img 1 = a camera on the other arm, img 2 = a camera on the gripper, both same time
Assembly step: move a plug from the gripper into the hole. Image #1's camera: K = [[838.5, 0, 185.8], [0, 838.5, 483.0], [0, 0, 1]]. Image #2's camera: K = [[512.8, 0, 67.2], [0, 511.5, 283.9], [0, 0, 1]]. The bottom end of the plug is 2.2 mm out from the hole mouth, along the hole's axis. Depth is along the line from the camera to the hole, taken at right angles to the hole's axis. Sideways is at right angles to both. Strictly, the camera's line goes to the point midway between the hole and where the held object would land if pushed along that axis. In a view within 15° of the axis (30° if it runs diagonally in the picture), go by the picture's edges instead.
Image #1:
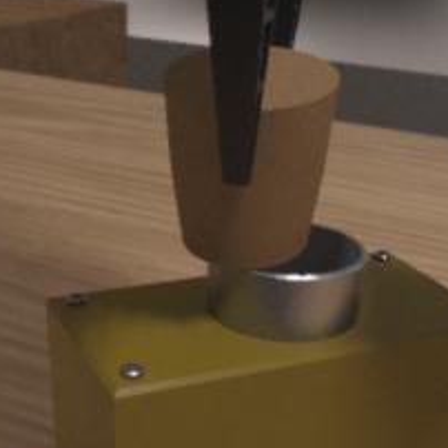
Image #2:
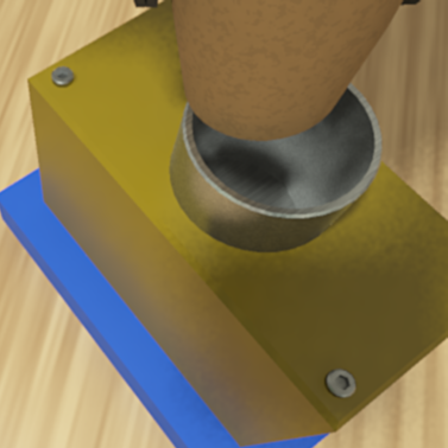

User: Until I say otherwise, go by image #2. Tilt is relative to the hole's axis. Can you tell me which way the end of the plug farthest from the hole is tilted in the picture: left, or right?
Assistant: Left

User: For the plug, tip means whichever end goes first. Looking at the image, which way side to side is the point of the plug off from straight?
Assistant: Right

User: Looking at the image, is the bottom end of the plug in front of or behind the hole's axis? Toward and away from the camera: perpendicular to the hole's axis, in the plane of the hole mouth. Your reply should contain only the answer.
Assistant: Behind

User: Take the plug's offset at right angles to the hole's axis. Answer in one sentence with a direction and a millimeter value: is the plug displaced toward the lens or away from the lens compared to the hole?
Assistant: It is displaced 6.3 mm away from the lens.
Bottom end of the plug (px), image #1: [244, 236]
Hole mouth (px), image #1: [288, 246]
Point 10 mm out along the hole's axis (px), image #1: [293, 197]
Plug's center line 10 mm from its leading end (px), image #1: [246, 189]
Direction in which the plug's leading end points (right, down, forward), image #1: [0.01, 0.71, 0.71]
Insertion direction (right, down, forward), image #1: [-0.03, 0.81, 0.59]
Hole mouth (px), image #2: [282, 129]
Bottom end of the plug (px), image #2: [261, 77]
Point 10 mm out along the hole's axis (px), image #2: [307, 87]
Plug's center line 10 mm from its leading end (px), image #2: [271, 30]
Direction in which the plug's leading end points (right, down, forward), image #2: [0.18, 0.35, 0.92]
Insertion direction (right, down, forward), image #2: [0.02, 0.34, 0.94]
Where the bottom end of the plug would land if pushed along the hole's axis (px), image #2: [256, 86]
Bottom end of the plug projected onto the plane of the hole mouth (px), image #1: [243, 246]
